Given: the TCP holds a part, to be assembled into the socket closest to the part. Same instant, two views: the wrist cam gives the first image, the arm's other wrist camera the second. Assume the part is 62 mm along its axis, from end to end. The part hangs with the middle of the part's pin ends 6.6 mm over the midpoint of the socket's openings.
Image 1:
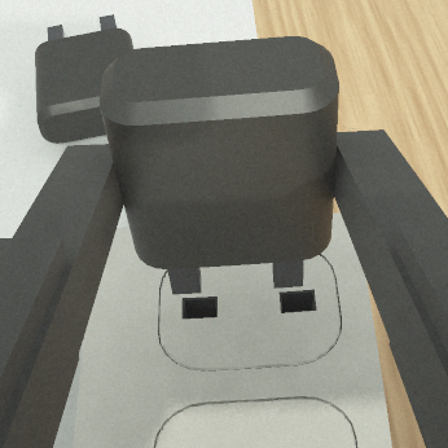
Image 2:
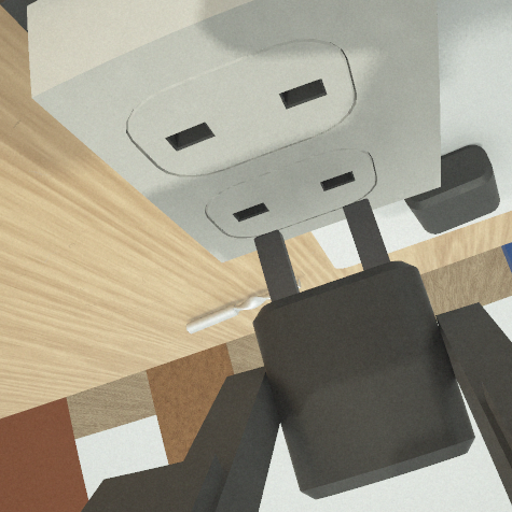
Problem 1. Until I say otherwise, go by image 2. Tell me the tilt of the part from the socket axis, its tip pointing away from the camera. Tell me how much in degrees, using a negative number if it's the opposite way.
0
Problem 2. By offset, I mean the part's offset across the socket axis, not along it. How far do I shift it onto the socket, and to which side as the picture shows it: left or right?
2 mm to the left
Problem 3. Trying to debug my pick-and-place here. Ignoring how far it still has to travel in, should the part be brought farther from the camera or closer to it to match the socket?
Closer
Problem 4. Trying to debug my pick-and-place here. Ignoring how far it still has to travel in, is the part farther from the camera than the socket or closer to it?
Farther
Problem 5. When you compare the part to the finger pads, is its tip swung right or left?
left
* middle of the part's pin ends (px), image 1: [237, 284]
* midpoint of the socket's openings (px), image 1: [248, 304]
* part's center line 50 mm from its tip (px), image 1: [222, 119]
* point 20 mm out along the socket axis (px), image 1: [245, 252]
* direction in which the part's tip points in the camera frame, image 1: [0.13, 0.76, 0.64]
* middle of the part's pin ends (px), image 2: [311, 219]
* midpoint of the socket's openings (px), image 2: [294, 196]
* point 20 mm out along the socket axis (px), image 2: [318, 273]
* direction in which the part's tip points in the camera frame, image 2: [-0.28, -0.92, 0.29]
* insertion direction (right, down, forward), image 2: [-0.28, -0.92, 0.29]
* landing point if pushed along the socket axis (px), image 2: [303, 195]
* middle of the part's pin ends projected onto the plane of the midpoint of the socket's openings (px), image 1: [238, 300]
